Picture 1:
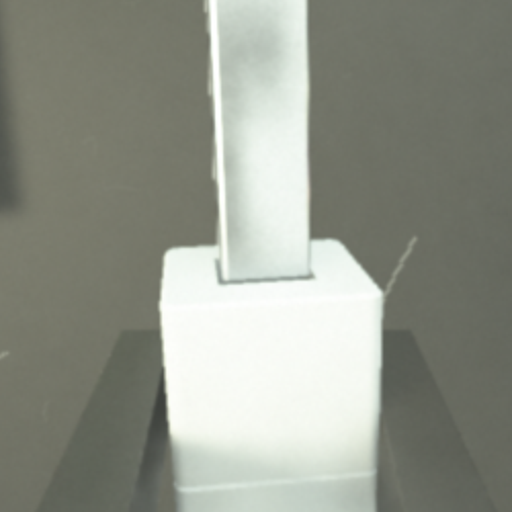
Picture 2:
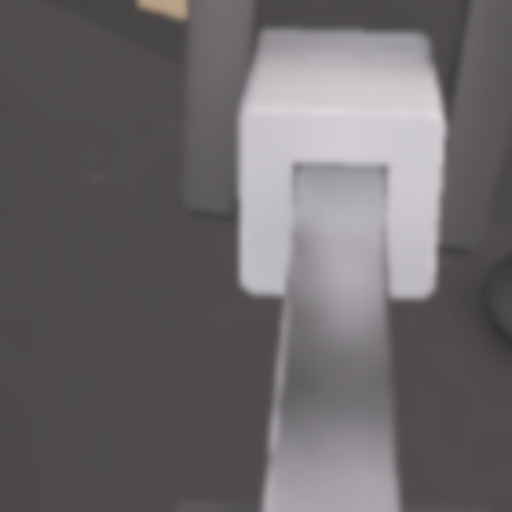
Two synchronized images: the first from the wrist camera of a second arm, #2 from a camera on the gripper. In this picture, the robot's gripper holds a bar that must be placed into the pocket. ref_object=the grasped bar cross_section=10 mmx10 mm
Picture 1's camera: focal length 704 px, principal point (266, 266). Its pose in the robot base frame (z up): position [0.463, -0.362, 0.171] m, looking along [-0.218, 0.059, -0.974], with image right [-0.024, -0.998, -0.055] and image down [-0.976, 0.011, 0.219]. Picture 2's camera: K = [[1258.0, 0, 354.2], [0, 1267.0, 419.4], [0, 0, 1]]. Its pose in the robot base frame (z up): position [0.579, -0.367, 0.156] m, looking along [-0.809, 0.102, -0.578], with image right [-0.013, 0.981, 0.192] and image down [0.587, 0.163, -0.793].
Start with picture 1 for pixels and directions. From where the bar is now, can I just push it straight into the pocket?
Yes. It's lined up and straight, so guide it straight in.

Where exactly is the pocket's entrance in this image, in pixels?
(262, 268)

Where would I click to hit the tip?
(262, 265)

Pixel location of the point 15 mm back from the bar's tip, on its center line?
(258, 136)

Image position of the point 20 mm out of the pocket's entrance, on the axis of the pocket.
(257, 94)

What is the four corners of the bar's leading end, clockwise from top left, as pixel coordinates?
(218, 256), (297, 251), (311, 275), (222, 280)

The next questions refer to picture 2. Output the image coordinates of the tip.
(339, 209)

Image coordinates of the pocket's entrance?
(339, 208)

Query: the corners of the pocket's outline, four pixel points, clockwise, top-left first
(292, 161), (388, 164), (384, 253), (292, 250)

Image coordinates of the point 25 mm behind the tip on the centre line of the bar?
(337, 306)

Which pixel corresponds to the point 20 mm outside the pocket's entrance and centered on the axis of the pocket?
(337, 283)

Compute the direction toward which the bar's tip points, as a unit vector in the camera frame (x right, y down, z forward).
[0.00, -0.53, 0.85]

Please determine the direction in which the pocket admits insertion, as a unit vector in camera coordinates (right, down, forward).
[0.00, -0.53, 0.85]

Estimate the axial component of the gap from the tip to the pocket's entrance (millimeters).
0.4

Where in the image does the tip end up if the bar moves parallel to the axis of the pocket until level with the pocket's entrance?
(339, 208)

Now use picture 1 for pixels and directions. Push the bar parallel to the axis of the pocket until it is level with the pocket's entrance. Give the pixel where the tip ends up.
(262, 268)
